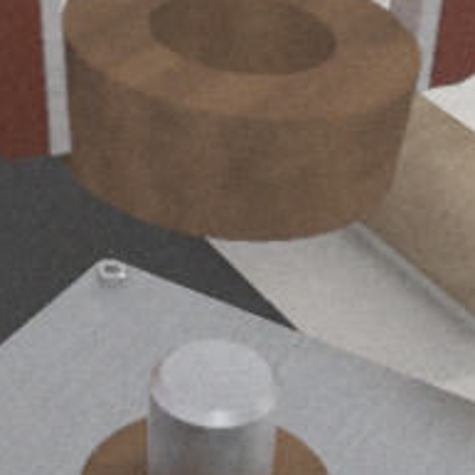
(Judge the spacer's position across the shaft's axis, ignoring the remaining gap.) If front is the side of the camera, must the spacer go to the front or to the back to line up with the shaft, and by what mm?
To the back, 2.6 mm.
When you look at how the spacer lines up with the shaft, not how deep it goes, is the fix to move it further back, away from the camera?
Yes
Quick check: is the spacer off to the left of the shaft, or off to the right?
It's off to the left.
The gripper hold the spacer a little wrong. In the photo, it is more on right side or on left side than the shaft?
Left side
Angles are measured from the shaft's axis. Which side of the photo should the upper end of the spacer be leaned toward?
The left.
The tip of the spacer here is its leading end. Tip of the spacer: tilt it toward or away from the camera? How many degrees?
Away, 2°
